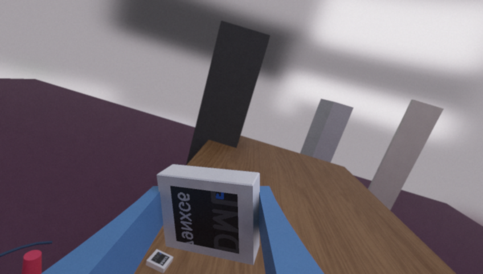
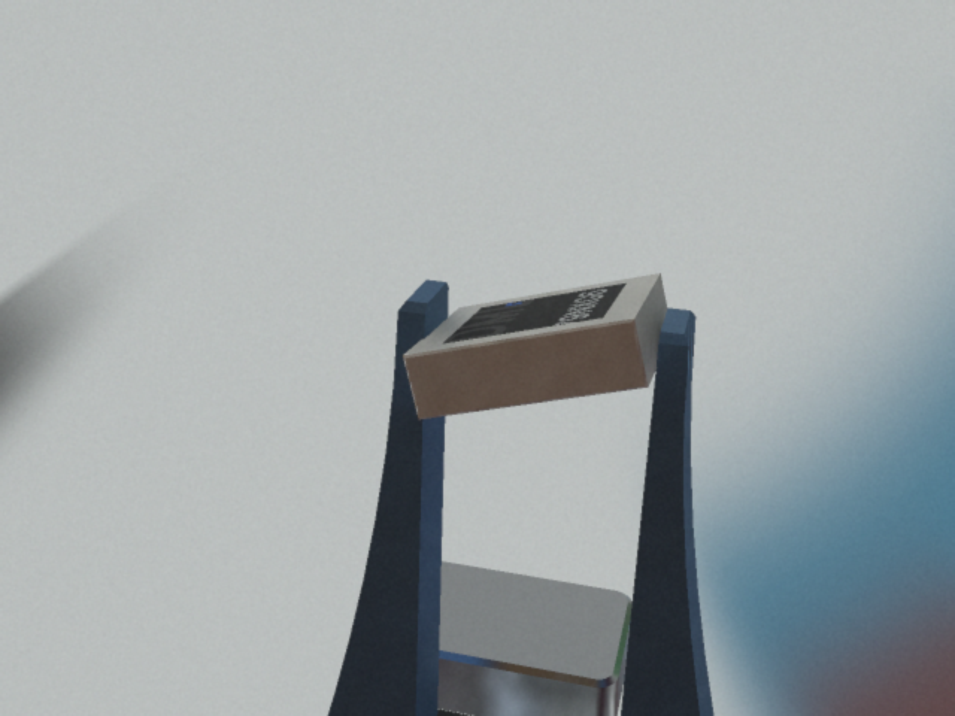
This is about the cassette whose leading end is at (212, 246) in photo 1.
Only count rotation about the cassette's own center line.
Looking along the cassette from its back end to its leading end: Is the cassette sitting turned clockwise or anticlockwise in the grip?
Clockwise
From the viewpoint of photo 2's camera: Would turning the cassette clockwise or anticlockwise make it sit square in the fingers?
Clockwise
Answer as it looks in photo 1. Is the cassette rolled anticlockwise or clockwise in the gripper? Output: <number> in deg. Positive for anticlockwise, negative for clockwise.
-17
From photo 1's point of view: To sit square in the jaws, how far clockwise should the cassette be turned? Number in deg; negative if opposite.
-17
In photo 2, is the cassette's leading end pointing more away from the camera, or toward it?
Toward
